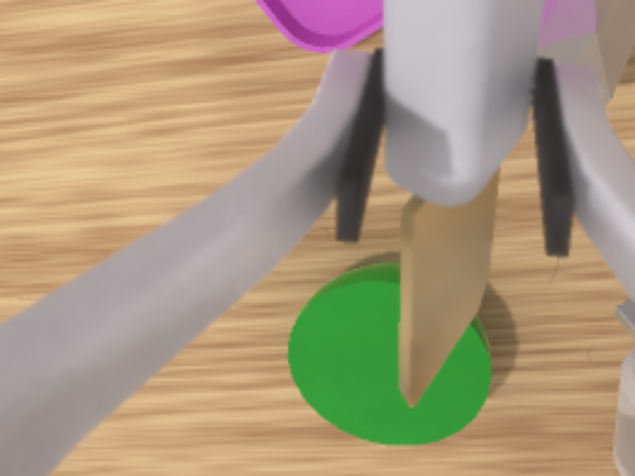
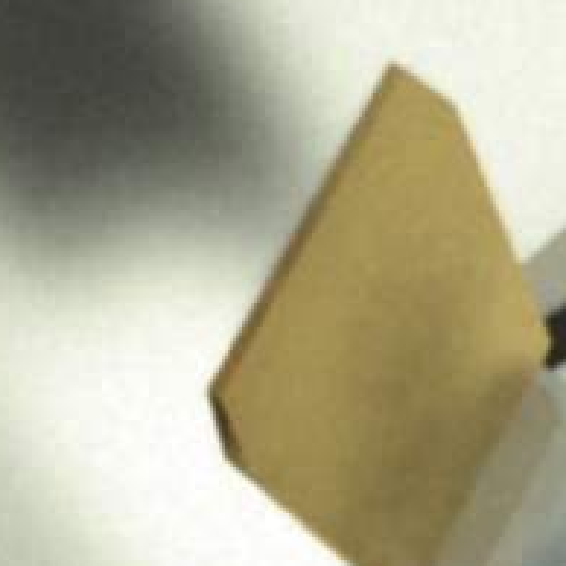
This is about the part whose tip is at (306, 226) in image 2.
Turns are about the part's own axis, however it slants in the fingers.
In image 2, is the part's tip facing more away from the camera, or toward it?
toward
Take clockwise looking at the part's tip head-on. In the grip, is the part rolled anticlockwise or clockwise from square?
anticlockwise
